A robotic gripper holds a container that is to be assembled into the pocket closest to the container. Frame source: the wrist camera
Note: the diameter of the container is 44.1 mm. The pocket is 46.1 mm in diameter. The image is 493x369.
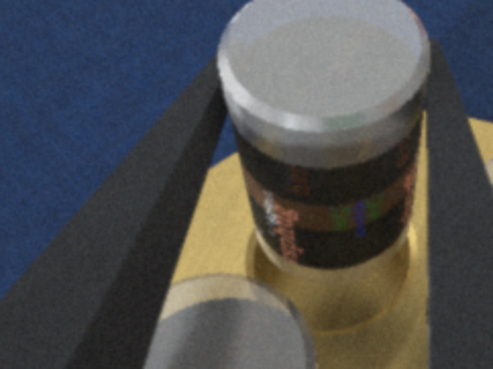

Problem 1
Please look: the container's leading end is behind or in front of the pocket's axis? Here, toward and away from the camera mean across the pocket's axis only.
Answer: behind

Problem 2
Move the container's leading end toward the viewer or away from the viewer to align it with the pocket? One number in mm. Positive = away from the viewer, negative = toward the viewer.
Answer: -4.4

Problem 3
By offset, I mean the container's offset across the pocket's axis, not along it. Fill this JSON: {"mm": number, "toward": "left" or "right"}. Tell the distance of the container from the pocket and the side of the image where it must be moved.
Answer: {"mm": 1.6, "toward": "left"}

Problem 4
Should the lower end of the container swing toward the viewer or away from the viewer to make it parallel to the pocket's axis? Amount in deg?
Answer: 2° toward

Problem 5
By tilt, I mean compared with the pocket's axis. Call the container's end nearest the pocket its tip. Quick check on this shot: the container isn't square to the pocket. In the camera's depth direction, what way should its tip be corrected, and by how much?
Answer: Toward the camera, 2°
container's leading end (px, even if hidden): [334, 213]
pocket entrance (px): [332, 250]
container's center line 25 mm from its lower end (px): [331, 163]
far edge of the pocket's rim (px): [326, 184]
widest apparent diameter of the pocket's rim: 160 px
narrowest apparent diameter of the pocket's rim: 141 px
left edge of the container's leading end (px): [262, 221]
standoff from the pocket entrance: 12.6 mm
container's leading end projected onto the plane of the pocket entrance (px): [336, 236]
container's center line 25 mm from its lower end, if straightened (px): [329, 161]
